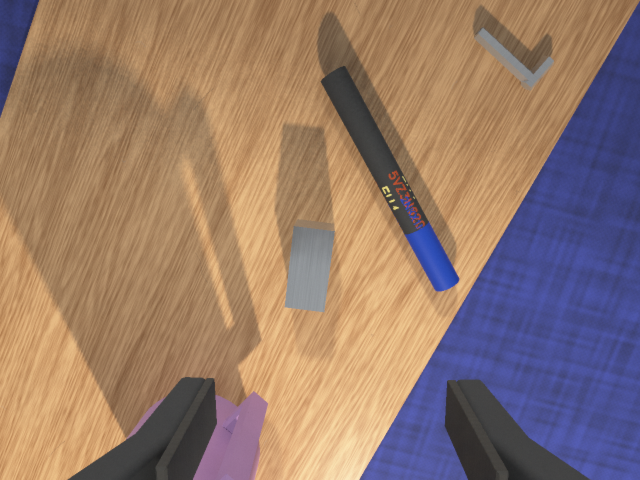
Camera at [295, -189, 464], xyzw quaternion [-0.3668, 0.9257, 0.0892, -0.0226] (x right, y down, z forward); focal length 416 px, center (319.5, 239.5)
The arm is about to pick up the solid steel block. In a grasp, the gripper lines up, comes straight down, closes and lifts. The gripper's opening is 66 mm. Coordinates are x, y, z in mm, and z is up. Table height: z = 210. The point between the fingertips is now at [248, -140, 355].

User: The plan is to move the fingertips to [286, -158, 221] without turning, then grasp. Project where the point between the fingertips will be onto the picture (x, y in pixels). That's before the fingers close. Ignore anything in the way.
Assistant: [305, 213]

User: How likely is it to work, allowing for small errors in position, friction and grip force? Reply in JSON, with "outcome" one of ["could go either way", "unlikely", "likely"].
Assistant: {"outcome": "could go either way"}

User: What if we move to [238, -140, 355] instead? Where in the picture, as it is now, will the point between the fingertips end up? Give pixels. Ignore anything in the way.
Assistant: [357, 425]

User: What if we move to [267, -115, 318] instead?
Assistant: [248, 359]

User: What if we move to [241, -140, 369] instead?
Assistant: [350, 450]

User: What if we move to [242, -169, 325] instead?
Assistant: [400, 311]

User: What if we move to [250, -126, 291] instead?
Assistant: [306, 340]

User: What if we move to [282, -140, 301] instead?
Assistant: [269, 274]

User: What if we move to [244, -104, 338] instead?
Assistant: [267, 452]
